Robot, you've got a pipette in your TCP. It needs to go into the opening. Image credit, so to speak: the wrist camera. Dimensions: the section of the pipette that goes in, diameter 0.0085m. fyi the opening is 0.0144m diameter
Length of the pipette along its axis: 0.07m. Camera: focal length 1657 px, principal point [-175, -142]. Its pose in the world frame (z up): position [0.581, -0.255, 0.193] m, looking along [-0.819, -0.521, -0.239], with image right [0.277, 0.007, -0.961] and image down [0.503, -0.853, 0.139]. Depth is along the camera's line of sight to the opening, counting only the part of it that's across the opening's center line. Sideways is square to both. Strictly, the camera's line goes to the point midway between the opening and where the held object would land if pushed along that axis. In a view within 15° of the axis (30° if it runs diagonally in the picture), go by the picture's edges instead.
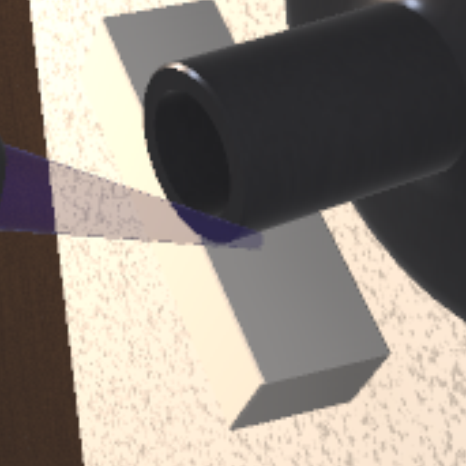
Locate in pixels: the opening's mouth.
[191, 153]

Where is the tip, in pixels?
[259, 241]

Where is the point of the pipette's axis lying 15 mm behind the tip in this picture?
[118, 211]

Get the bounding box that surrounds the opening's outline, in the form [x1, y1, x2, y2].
[154, 89, 229, 218]

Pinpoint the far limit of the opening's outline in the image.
[162, 165]

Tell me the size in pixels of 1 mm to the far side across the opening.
4.5

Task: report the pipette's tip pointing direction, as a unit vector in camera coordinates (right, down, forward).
[0.97, 0.22, 0.11]

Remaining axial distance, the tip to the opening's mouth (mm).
1.8 mm

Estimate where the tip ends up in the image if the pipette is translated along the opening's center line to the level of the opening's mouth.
[274, 236]

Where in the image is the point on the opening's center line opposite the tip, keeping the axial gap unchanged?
[177, 158]

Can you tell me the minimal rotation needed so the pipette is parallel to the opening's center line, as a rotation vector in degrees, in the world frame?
[14, 24, -2]

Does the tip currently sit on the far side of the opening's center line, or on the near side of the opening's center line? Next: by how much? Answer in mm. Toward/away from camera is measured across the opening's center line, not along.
10.4 mm to the near side

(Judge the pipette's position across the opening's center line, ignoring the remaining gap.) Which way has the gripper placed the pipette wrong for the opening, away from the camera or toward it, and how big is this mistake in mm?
Toward the camera, 10.4 mm.

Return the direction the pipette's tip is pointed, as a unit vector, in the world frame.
[0.29, -0.24, -0.93]

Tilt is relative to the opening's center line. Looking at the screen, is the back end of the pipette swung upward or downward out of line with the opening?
upward

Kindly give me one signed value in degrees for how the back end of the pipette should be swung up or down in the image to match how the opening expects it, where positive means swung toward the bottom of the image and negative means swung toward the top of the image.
+28°

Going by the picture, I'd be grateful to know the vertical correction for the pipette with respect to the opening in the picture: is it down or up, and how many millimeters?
Up, 10.5 mm

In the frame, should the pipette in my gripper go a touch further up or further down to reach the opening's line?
up

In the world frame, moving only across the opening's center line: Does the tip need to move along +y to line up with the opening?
no

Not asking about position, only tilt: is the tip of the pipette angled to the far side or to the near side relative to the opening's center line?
near side

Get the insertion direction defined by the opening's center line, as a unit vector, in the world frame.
[-0.12, 0.01, -0.99]
